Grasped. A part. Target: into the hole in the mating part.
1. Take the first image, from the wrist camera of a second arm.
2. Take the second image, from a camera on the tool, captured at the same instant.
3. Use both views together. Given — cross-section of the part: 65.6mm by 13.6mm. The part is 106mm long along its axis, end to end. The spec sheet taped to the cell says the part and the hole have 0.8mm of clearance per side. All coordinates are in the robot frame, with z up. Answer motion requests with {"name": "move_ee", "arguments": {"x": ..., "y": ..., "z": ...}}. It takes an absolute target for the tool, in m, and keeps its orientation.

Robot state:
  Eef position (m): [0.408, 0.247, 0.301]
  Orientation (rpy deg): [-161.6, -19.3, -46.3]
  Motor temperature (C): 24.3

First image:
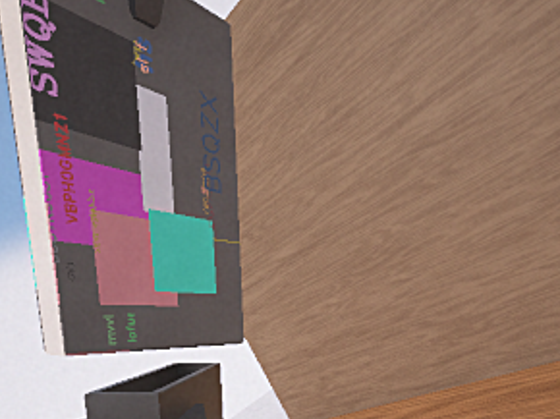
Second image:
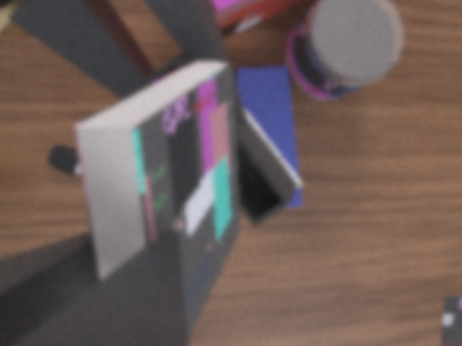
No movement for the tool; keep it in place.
{"name": "move_ee", "arguments": {"x": 0.408, "y": 0.247, "z": 0.301}}
